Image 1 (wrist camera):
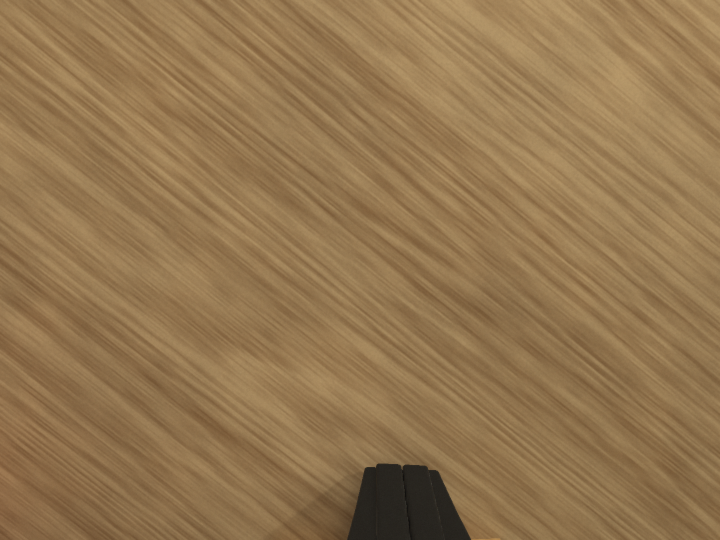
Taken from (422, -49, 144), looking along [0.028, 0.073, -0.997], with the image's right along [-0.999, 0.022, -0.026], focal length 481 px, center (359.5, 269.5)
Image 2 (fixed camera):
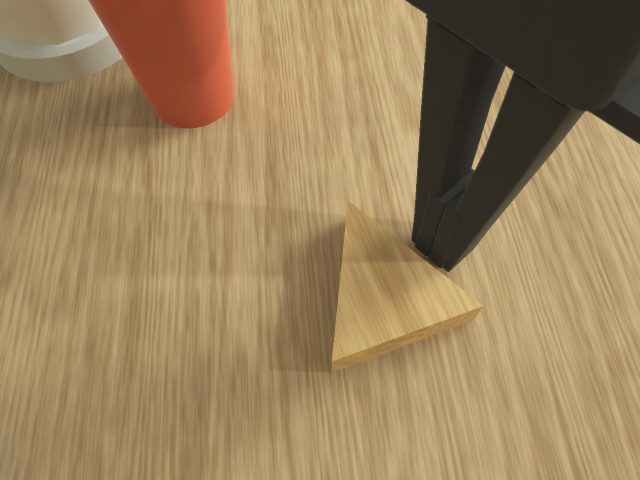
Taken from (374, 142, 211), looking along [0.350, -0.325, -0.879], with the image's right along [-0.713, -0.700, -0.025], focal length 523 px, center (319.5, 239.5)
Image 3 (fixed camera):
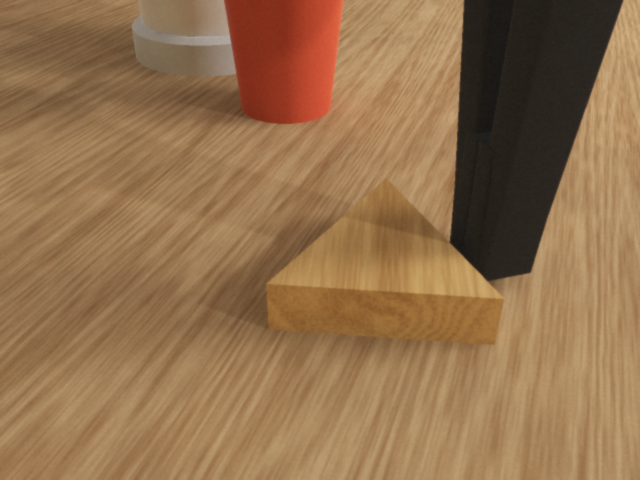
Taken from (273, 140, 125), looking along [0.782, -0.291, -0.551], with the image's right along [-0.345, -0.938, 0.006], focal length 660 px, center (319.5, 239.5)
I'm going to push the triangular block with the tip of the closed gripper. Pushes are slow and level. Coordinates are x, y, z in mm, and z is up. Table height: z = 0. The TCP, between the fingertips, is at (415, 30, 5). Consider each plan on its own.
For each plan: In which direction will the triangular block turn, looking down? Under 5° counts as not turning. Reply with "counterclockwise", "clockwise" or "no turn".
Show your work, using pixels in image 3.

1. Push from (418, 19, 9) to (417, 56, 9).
Center of mass: (383, 268)
Path: (514, 237) to (411, 260)
The line of the push goes through the center of mass.
That leaves almost no lever to turn it.
Answer: no turn

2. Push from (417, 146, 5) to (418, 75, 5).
Center of mass: (383, 268)
Path: (111, 337) to (353, 282)
The line of the push goes through the center of mass.
The fingertip meets that side 52° from head-on, so it slides along it, and the force ends up right of the center of mass.
That turns it counterclockwise.
Answer: counterclockwise
